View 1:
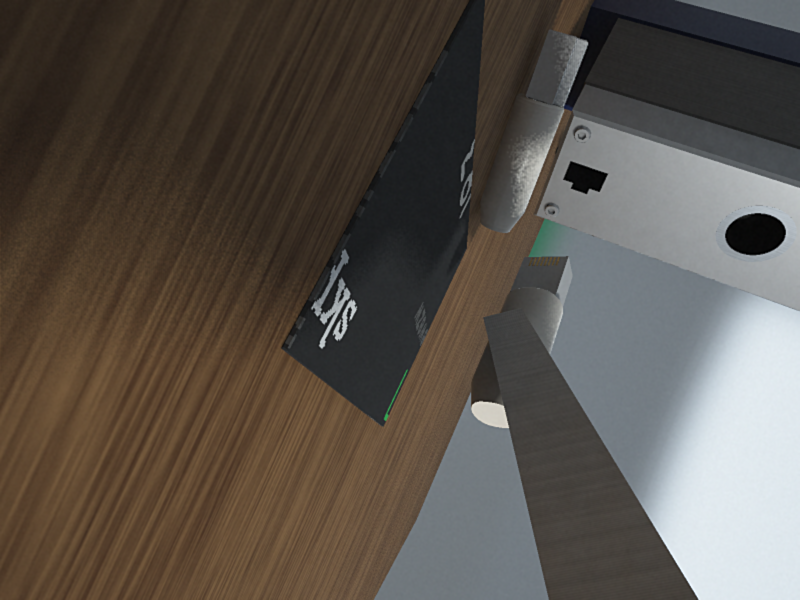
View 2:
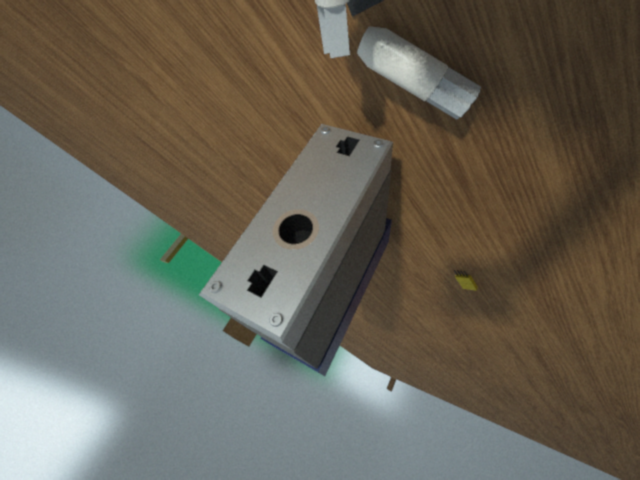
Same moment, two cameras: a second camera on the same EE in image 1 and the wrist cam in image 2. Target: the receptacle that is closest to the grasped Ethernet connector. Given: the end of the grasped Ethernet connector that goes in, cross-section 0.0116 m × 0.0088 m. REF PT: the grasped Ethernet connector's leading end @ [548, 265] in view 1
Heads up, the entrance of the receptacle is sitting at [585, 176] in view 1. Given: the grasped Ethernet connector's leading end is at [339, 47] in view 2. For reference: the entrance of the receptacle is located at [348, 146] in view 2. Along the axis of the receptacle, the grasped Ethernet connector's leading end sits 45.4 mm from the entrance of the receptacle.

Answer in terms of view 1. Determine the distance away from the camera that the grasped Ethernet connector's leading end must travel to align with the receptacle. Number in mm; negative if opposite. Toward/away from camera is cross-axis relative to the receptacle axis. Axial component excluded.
-1

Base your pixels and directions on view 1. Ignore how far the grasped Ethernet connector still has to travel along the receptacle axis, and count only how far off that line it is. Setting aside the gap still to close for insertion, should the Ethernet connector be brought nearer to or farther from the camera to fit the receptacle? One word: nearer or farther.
nearer

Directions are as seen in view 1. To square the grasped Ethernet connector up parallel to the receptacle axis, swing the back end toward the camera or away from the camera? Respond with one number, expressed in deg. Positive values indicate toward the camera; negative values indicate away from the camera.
+2

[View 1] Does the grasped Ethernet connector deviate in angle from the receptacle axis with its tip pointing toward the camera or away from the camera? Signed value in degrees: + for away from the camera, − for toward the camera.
-2

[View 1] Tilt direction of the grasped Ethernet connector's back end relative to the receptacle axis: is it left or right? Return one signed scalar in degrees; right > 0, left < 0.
+1

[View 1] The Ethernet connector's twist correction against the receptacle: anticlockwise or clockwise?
The twist correction is clockwise.

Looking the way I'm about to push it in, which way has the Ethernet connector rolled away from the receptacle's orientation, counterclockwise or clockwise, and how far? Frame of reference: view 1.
Counterclockwise, 28°.
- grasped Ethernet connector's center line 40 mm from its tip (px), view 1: [505, 382]
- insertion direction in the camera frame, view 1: [0.42, -0.65, 0.63]
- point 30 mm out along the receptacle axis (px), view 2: [344, 88]
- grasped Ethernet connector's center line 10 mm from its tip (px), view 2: [336, 15]
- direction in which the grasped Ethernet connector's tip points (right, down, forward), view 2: [0.17, 0.48, 0.86]
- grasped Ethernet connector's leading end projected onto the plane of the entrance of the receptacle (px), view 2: [346, 145]
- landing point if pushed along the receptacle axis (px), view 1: [583, 179]
